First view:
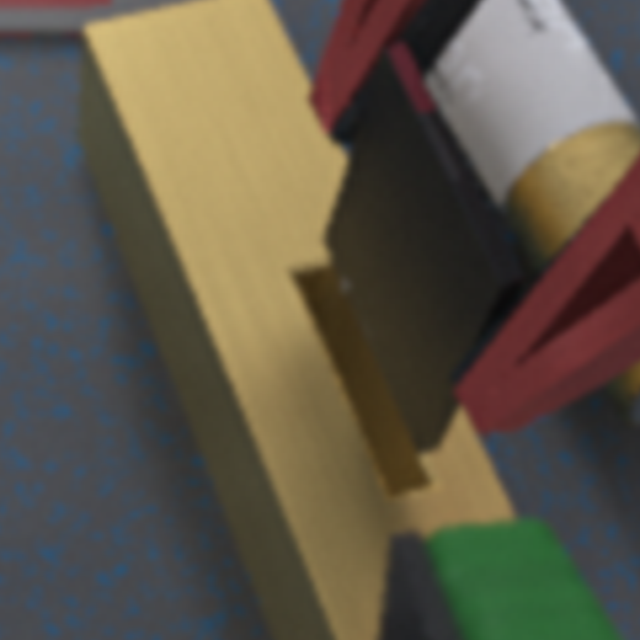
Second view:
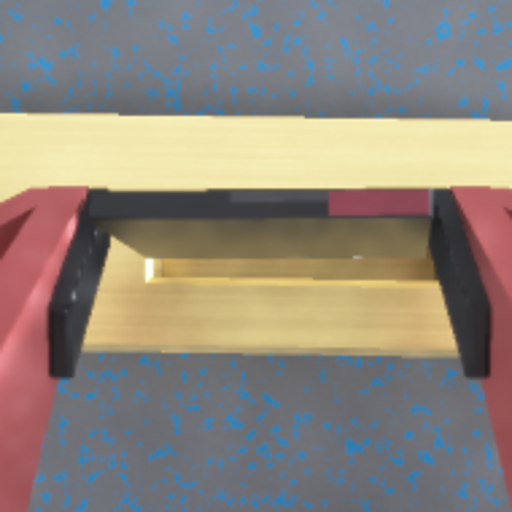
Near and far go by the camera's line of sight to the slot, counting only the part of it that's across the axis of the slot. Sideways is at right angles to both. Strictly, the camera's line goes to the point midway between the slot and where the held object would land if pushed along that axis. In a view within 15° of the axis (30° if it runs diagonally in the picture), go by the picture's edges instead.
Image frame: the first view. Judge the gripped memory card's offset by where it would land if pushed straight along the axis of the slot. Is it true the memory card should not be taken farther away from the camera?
No
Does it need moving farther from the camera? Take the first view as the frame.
Yes.
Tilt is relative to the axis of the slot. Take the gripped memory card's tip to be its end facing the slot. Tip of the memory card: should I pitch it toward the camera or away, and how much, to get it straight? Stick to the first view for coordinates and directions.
Toward, 2°
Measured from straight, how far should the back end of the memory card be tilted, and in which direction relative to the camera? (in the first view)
2°, away from the camera
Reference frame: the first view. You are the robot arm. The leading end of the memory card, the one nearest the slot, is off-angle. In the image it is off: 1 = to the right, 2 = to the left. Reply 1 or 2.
2
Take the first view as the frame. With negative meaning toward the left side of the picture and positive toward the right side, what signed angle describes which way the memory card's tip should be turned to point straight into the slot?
+2°
